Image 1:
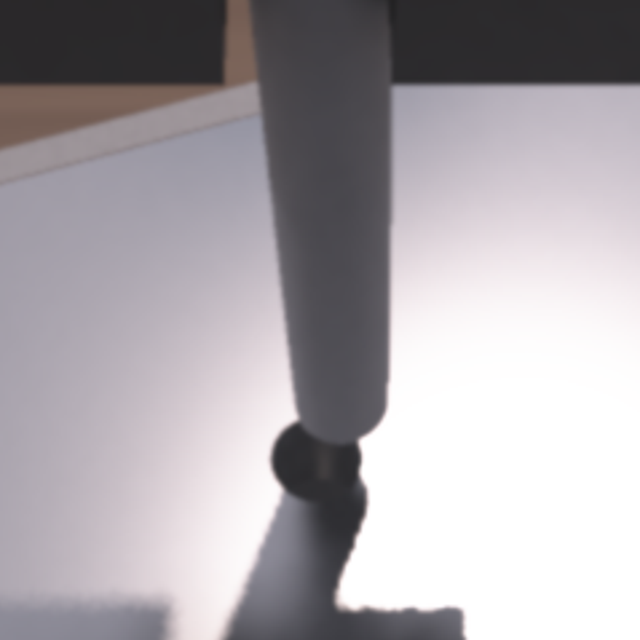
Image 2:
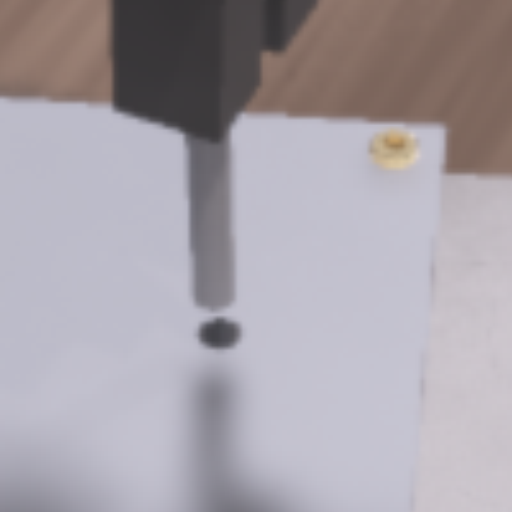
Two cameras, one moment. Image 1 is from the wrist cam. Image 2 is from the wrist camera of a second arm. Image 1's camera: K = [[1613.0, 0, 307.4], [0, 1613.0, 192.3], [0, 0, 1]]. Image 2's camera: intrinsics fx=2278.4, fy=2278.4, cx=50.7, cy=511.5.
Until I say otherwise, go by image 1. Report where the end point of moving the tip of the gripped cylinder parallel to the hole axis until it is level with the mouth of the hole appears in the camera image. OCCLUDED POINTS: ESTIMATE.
(342, 458)
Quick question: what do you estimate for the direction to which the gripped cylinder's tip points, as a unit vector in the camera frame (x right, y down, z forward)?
[0.04, 0.53, 0.85]
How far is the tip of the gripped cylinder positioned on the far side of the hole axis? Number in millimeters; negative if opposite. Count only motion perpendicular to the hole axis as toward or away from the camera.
0
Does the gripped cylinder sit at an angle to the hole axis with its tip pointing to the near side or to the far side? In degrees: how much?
Far side, 2°
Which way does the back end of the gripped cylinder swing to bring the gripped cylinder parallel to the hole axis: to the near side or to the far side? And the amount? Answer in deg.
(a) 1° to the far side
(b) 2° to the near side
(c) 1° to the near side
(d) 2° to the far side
d
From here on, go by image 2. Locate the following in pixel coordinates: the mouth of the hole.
(219, 333)
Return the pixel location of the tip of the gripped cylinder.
(214, 300)
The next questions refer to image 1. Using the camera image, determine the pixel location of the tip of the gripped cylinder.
(342, 404)
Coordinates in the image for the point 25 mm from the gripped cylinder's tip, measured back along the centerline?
(324, 74)
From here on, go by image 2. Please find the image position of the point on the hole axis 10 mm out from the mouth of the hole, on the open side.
(219, 260)
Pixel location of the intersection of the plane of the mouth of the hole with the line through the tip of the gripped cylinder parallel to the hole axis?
(214, 341)
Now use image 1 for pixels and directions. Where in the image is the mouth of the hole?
(316, 458)
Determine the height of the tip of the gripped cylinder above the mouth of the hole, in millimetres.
6 mm
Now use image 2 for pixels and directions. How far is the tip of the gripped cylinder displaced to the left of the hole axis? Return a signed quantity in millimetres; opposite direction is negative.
1
